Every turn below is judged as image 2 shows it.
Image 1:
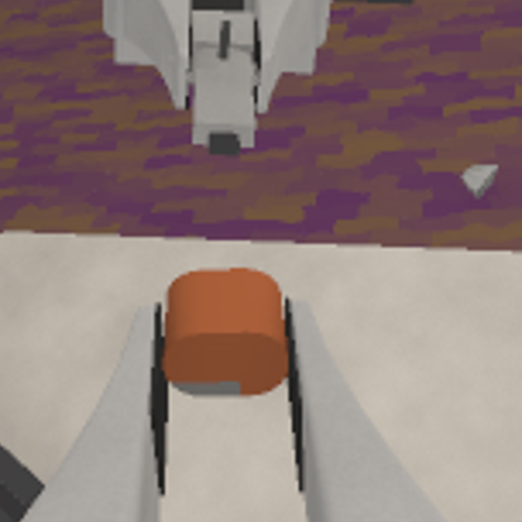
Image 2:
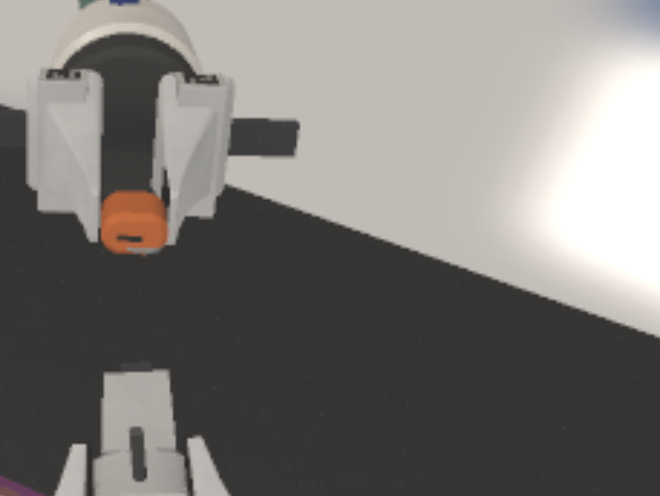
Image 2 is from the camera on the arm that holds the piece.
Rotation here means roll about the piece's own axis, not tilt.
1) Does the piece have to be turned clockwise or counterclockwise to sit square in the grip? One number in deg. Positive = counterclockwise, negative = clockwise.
0
